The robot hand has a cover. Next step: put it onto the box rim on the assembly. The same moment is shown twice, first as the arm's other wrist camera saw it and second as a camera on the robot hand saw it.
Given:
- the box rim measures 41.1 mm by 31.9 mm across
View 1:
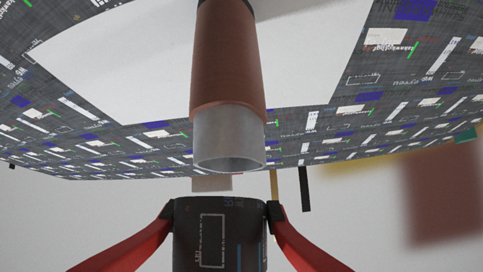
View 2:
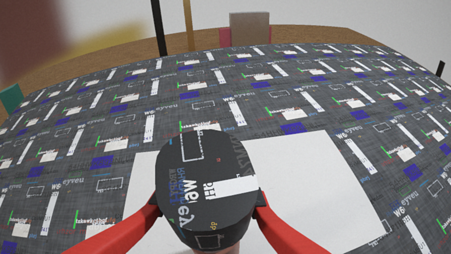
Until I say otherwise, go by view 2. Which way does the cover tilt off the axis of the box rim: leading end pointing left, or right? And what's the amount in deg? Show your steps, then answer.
Leading end at [208, 206]
30 mm back along its center line: [204, 174]
If it were straight, that would be at [200, 169]
The difference has a component of 2.3 px right
At about 2.51 px/mm, that's 2.3 / 2.51 = 0.9 mm
Its rear end leans asin(0.9 / 30) = 2° that way, so its leading end points left
Final answer: 2° left
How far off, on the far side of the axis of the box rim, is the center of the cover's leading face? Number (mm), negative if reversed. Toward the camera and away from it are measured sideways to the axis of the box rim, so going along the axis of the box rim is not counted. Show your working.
View 2: leading end at [208, 206], box rim at [205, 210]
View 1: leading end at [222, 203], box rim at [231, 165]
Let g be the gap along the axis, d the offset away from view 2's camera, and s the offset to the right in view 2
s ≈ 2.3 mm
In view 2 it looks 1.6 mm out along the axis: 0.49 g + 0.87 d - 0.02 s = 1.6
In view 1 it looks 17.1 mm out along the axis: 0.98 g + 0.2 d + 0.06 s = 17.1
Solving: g = 19.1 mm, d = -8.9 mm
Final answer: -8.9
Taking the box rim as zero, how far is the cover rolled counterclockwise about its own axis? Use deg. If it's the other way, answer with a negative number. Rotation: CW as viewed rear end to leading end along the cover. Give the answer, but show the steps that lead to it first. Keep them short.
Across its leading end, its midline runs from [171, 212] to [245, 199]
Matched to the box rim, that would run from [173, 221] to [241, 191]
So it's rolled about 16° clockwise
Final answer: -16
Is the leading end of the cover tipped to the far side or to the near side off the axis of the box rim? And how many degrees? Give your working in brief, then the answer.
If it were straight, the cover would be seen about 30° from end-on
It's seen about 25° from end-on
Its rear end leans 30 - 25 = 5° to the near side, so its leading end points to the far side
Final answer: 5° to the far side
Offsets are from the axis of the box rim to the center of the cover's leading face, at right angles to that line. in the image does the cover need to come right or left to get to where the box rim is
left
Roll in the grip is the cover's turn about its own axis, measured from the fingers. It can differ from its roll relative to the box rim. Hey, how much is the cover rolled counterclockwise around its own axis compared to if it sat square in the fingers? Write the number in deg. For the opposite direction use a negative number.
12
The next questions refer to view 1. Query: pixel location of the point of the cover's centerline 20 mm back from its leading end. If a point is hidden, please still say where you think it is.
[222, 246]
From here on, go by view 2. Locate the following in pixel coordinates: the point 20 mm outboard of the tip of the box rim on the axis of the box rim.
[200, 192]
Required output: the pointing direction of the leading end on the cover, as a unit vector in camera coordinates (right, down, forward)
[0.00, 0.73, 0.68]
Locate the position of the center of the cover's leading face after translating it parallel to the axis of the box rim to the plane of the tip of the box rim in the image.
[212, 221]
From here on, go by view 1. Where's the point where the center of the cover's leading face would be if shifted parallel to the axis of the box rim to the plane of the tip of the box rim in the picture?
[221, 162]
